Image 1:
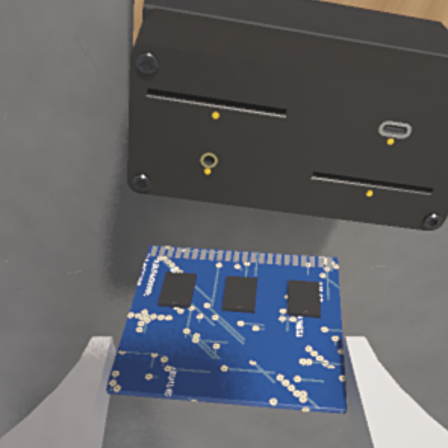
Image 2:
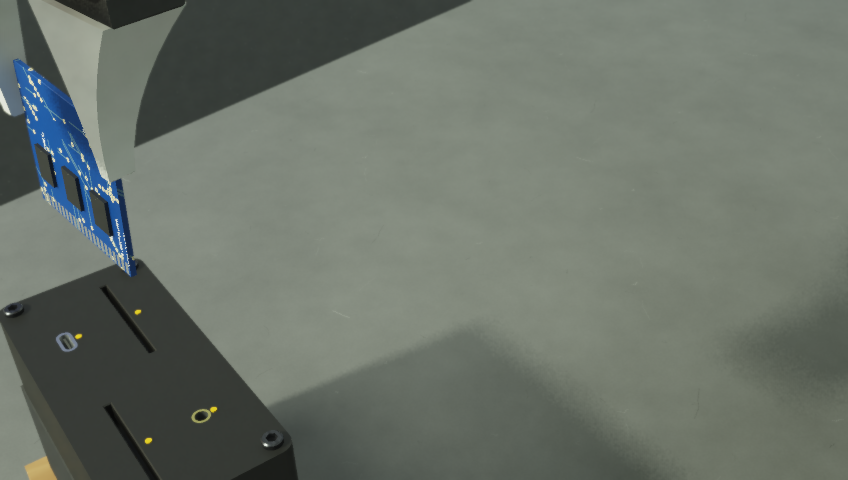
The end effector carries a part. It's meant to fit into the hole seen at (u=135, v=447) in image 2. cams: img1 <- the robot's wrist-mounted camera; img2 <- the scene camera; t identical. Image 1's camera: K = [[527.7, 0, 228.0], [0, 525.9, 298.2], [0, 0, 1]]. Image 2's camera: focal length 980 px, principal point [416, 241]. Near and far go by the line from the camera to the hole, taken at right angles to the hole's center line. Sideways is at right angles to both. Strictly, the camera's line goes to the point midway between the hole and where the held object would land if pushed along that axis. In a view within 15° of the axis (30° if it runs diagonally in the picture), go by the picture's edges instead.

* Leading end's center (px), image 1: [242, 253]
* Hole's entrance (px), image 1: [217, 102]
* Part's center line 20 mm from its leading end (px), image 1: [235, 314]
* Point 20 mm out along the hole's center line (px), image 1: [216, 131]
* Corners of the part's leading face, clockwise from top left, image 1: [151, 244], [336, 256], [335, 261], [152, 249]
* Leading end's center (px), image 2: [88, 235]
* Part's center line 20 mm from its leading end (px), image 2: [75, 171]
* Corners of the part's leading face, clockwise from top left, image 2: [44, 199], [49, 197], [136, 274], [130, 277]
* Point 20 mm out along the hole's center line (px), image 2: [120, 398]
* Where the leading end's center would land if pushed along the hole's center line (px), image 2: [141, 424]
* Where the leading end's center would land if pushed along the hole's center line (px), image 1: [238, 121]
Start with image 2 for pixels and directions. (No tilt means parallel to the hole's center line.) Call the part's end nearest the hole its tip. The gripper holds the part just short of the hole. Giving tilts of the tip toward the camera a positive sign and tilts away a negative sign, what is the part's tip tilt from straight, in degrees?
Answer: -5°
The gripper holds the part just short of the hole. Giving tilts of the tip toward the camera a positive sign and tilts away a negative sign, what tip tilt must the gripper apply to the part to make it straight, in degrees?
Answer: +5°
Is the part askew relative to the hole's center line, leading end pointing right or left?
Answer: Left
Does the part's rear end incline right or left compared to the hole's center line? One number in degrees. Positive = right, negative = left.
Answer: 4
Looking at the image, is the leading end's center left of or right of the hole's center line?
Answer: Right
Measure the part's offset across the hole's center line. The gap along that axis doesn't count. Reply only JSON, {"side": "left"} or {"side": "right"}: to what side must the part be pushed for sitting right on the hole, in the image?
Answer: {"side": "left"}
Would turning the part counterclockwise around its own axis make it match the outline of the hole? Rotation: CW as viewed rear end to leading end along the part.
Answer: No
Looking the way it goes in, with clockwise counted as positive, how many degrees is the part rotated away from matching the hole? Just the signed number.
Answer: -9
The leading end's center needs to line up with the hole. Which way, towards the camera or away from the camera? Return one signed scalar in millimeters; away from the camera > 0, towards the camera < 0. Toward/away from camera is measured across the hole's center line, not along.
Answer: -9
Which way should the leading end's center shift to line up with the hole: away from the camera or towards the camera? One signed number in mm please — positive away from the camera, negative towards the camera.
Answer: -9
